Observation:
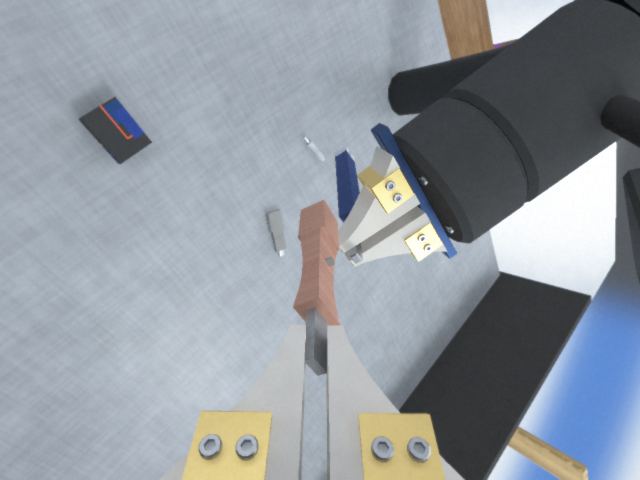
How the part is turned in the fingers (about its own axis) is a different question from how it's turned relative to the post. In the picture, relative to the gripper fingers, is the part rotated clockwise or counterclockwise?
It's rotated counterclockwise.

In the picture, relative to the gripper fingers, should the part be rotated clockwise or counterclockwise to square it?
It should be rotated clockwise.

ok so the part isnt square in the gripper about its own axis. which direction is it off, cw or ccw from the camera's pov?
ccw

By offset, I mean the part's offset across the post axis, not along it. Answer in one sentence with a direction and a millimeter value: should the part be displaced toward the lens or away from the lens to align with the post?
It should be displaced 28.9 mm away from the lens.

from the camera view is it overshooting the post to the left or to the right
to the left

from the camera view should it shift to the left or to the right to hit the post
to the right

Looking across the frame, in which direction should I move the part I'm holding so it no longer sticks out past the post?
To the right.

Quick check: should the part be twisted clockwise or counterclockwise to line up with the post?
counterclockwise

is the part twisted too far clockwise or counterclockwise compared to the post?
clockwise
